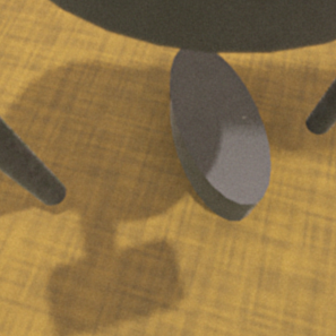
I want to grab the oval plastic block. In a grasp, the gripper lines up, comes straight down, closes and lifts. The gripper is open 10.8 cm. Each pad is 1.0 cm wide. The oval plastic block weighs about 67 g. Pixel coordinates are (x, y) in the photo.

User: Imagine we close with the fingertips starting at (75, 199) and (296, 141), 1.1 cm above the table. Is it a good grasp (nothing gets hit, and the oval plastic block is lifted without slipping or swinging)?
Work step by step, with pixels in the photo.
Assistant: Way in: clear.
The fingers overlap it by 2.3 cm from their tips.
Width at the pads: 3.3 cm
Once gripped, the pads press on it about 10° from head-on.
Weight: about 67 g
Center of mass: (214, 132), 1.3 cm horizontally from the middle of where it's gripped
The pads can hold that.
Answer: Yes.
